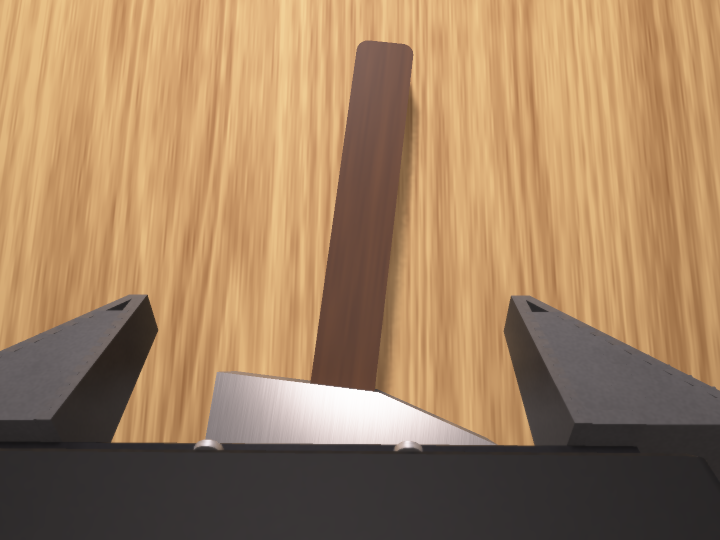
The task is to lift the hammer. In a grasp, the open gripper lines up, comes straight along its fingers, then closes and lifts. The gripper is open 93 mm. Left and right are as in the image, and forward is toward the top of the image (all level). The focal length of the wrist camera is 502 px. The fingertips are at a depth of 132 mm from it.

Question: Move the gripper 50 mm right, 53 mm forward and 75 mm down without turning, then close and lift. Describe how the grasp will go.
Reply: A finger hits the hammer on the way in.

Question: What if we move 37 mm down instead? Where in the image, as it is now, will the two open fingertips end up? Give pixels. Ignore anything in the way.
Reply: (199, 324) and (476, 325)

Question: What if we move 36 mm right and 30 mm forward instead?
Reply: (293, 204) and (635, 204)

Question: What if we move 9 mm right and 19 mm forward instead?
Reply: (192, 243) and (538, 243)

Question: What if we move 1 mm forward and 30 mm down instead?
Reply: (191, 319) and (481, 320)

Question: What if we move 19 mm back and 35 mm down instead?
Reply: (193, 383) and (480, 384)

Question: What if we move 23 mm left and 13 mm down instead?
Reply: (93, 317) and (415, 318)
